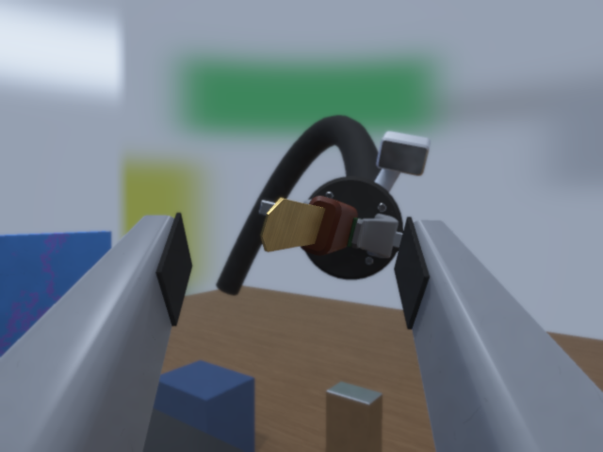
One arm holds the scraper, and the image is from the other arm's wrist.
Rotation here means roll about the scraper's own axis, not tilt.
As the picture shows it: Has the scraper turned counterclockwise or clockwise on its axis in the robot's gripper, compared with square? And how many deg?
4 degrees clockwise
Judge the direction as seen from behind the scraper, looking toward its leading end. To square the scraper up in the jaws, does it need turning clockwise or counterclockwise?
Clockwise
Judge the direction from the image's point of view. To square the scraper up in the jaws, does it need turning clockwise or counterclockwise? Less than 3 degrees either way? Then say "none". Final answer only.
Counterclockwise
